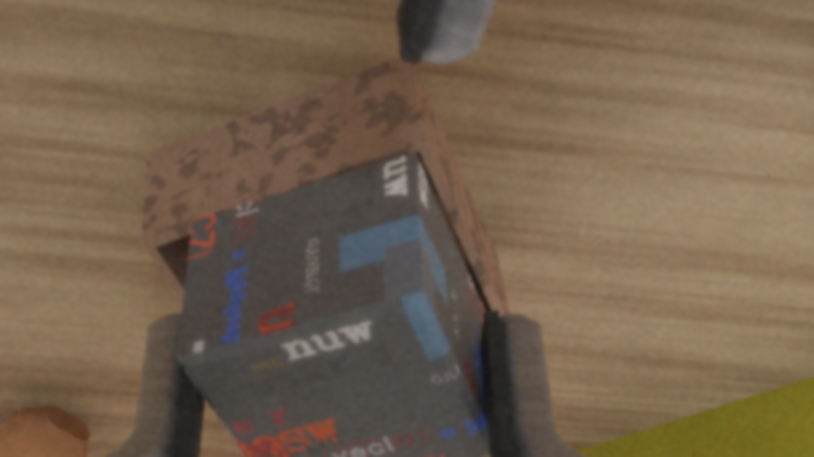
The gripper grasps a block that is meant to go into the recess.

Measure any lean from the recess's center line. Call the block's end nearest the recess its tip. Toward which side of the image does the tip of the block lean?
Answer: Right
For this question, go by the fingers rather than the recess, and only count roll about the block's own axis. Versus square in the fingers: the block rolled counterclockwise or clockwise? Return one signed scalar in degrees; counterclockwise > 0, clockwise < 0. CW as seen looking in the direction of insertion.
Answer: 21
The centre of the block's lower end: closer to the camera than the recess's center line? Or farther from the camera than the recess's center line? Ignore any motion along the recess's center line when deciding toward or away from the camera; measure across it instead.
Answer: Closer
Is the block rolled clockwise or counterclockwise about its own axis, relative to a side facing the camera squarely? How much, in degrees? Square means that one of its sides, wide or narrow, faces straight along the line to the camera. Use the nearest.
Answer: 21 deg counterclockwise
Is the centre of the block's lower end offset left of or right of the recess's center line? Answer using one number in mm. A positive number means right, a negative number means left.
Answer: 1.2
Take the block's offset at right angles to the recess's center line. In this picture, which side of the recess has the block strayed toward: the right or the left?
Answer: It has strayed toward the right.
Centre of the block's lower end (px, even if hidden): (344, 262)
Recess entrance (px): (338, 296)
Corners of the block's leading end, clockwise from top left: (204, 217), (409, 155), (476, 305), (288, 355)
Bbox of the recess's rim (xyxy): [154, 150, 506, 417]
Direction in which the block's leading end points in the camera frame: [0.00, -0.73, 0.69]
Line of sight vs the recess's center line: 43 deg
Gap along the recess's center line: 1.2 mm
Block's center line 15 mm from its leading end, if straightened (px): (353, 347)
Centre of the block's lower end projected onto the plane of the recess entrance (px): (344, 256)
